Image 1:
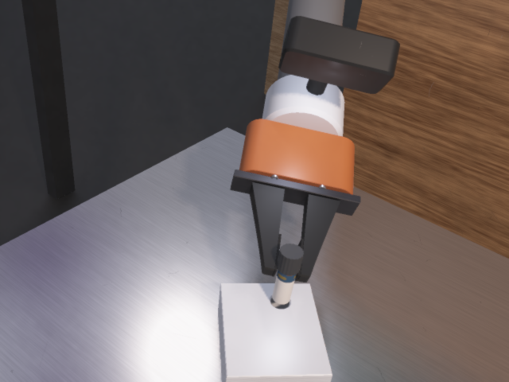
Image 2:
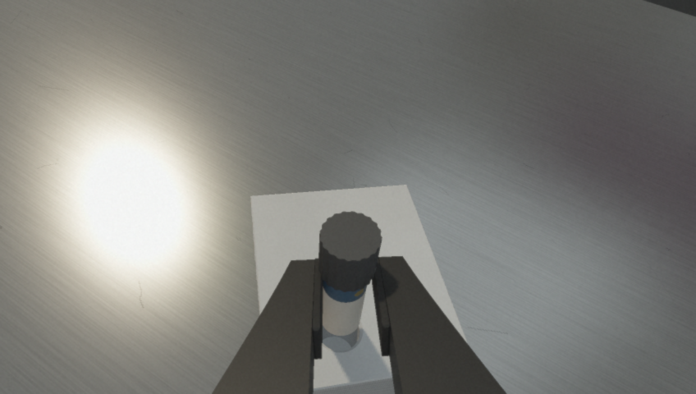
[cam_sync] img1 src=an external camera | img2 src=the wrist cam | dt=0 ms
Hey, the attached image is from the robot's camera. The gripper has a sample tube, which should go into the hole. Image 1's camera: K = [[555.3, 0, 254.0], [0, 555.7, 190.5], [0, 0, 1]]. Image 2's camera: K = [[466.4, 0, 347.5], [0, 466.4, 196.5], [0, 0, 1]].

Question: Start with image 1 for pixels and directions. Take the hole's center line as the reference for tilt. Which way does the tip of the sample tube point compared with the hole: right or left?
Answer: Left
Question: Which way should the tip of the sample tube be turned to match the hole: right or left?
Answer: Right
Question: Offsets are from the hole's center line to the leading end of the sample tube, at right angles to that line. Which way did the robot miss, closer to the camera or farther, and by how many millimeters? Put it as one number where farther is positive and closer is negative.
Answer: -2 mm
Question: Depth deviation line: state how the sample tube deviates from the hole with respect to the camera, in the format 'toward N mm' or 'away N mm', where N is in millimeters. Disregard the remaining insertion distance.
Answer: toward 2 mm
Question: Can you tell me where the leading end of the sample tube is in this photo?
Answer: (280, 298)
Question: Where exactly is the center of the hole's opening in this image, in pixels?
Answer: (280, 301)
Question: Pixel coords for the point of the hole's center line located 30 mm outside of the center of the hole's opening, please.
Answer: (286, 268)
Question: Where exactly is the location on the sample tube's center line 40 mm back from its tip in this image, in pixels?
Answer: (291, 253)
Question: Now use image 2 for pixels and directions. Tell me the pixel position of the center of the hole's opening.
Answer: (339, 329)
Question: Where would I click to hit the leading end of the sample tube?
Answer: (340, 318)
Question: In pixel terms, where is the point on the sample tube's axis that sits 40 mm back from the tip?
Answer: (350, 239)
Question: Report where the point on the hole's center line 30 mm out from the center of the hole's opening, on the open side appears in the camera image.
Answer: (350, 276)
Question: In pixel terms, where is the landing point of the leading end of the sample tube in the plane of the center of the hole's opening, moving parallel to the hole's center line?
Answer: (339, 324)
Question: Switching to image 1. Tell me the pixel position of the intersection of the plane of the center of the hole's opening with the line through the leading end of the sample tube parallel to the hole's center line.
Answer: (280, 302)
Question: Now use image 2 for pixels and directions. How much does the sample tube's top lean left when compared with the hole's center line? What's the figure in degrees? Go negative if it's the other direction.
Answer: +2.0
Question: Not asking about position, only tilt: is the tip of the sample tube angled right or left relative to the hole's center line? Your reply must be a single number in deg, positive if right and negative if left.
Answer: +2.0
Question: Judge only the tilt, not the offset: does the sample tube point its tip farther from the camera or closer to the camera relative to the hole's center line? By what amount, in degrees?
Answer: farther, 0.5 degrees
